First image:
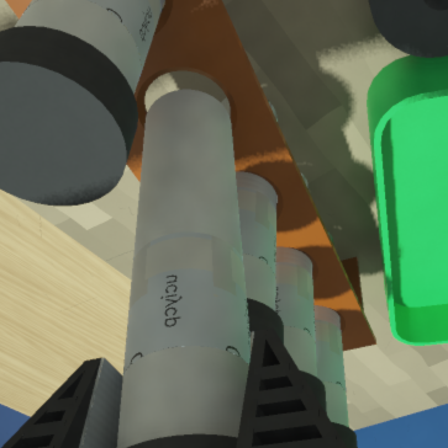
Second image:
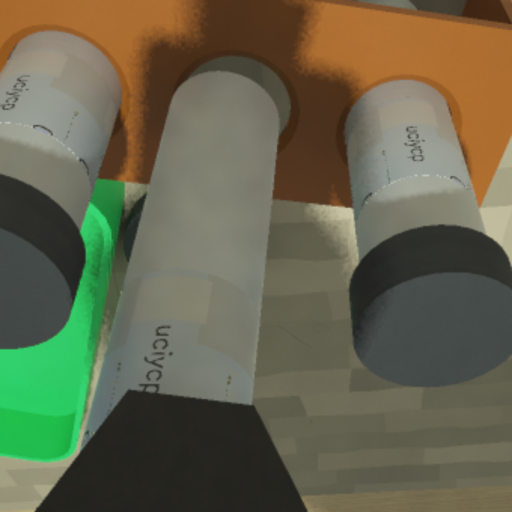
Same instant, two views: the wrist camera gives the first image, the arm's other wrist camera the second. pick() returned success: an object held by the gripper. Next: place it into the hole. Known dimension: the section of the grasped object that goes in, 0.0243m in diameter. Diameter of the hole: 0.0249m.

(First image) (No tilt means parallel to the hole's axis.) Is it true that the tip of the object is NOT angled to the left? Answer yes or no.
no
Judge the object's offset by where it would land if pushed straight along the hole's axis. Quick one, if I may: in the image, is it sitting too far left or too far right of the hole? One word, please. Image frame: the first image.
right
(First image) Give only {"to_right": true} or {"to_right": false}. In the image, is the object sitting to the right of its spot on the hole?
{"to_right": true}
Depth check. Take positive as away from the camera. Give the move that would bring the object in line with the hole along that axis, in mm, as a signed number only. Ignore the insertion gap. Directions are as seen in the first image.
-2
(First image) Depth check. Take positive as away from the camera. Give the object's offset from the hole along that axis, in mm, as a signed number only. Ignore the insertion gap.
+2
